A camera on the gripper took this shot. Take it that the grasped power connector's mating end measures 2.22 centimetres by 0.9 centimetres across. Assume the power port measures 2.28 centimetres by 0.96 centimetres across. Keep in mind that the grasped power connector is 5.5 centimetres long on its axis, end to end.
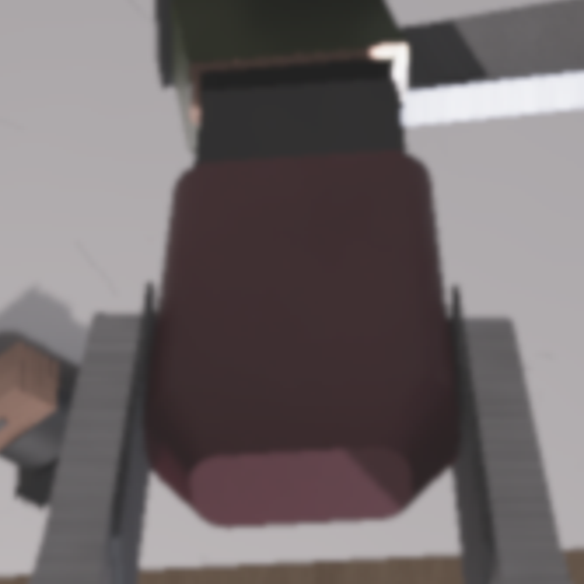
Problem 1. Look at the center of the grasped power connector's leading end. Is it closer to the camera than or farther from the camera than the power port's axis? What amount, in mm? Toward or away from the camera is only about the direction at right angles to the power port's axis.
0 mm
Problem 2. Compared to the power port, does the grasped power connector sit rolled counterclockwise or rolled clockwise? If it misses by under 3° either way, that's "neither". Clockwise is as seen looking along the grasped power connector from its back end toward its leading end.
counterclockwise
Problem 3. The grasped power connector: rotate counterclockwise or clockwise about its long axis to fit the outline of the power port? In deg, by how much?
clockwise, 5.2°
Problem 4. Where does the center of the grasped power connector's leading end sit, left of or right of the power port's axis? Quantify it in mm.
0 mm
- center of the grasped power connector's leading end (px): (303, 118)
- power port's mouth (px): (298, 99)
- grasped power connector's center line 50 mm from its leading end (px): (301, 445)
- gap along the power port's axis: 4 mm
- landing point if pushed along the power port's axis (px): (297, 98)
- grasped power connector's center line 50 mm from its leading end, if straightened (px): (409, 433)
